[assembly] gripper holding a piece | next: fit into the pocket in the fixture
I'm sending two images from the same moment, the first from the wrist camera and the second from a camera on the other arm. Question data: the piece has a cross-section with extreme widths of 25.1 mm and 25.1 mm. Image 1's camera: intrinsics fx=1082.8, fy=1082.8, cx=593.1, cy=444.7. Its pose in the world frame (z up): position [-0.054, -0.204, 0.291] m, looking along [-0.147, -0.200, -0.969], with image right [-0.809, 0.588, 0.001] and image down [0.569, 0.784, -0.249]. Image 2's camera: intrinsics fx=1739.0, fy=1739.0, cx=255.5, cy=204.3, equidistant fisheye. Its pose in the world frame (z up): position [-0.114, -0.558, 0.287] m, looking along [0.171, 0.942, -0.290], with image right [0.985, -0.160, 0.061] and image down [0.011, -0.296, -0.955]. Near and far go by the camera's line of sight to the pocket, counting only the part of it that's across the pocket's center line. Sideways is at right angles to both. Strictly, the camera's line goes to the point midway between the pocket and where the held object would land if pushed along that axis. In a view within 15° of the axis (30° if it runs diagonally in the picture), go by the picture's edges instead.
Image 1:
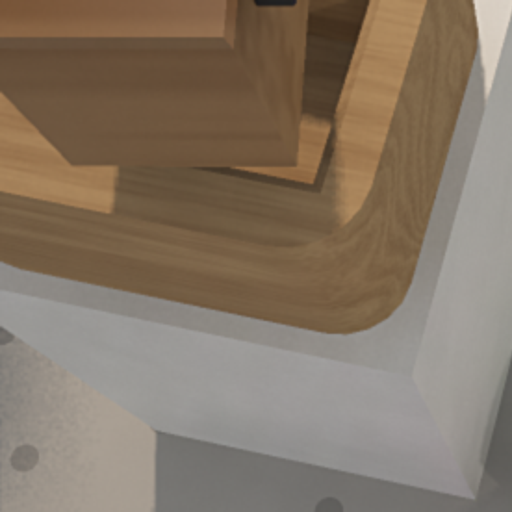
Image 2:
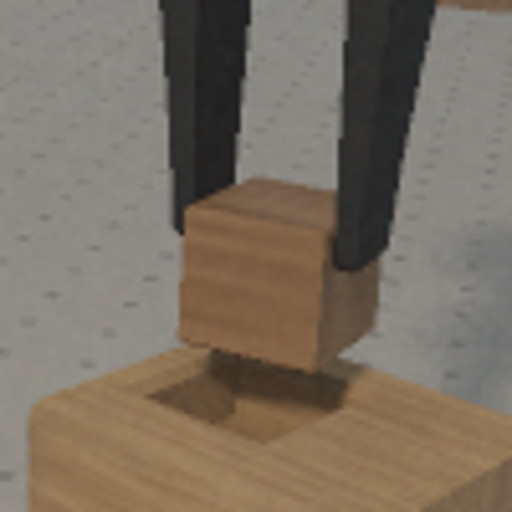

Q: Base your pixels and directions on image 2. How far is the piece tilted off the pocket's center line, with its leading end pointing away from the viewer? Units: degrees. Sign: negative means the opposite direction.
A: -0.9
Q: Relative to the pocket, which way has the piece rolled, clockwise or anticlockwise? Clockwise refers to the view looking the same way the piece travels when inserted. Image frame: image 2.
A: anticlockwise
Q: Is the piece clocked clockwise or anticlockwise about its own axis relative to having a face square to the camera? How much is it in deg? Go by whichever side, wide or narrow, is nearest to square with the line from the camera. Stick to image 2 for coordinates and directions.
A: 24.5° clockwise
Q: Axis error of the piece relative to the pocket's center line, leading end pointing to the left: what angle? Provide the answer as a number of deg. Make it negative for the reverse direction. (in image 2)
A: 0.3
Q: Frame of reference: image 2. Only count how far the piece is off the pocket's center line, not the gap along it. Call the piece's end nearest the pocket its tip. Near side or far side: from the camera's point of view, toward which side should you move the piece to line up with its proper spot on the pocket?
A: Near side
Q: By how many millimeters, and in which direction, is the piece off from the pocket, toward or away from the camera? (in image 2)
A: 5 mm away from the camera
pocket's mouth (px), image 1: [234, 58]
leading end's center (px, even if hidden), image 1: [196, 70]
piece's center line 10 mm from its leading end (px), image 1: [163, 16]
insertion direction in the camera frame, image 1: [0.00, 0.25, 0.97]
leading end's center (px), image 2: [278, 337]
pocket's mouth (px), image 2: [250, 390]
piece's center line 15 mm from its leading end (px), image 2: [284, 253]
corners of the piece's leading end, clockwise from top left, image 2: [183, 342], [247, 304], [369, 332], [312, 374]
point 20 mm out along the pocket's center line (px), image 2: [257, 277]
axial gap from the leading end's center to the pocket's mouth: 0.8 cm
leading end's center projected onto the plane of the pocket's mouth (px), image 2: [275, 379]
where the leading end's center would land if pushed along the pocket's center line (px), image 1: [218, 106]
